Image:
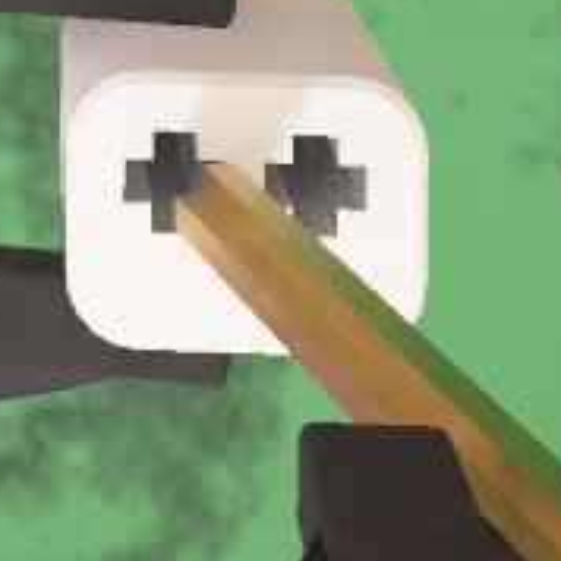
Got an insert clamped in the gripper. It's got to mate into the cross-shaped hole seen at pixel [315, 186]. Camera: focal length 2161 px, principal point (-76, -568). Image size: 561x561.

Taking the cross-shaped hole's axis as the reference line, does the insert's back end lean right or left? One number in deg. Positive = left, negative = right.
-14

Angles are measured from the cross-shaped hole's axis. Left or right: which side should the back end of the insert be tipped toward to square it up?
Left

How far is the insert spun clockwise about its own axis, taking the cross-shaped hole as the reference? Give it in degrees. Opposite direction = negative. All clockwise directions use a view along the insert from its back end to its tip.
-1

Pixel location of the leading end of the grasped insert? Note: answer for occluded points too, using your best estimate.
(216, 206)

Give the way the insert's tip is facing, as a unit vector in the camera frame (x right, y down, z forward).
[-0.20, 0.02, 0.98]

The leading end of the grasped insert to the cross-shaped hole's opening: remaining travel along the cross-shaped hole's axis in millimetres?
2.9 mm

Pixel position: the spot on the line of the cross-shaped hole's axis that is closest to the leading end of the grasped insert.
(320, 198)

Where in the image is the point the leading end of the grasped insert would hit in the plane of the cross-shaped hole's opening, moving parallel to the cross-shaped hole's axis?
(213, 194)
